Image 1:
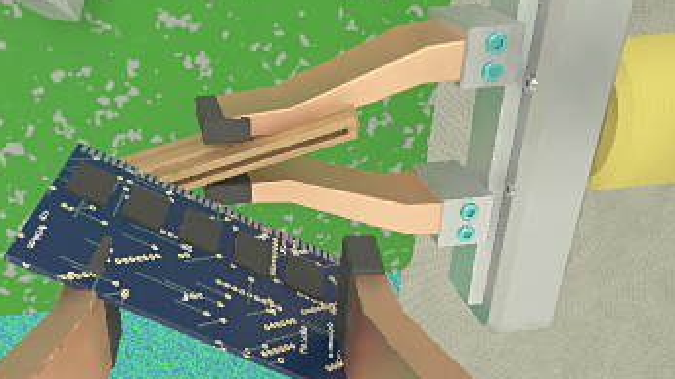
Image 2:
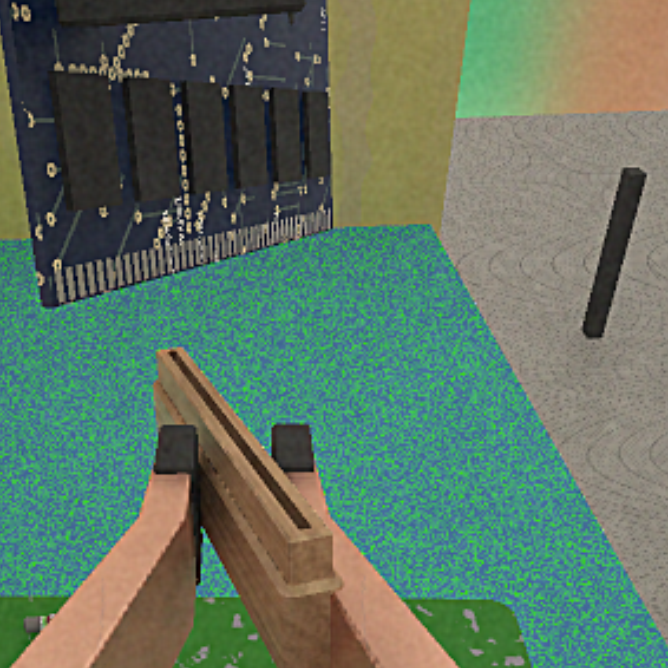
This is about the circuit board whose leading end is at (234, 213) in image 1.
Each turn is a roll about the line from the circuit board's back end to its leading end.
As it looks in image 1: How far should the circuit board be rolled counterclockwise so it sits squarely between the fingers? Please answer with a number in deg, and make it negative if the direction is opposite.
24
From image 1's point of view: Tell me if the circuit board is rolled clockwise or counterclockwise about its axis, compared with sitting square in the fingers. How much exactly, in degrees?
24° clockwise
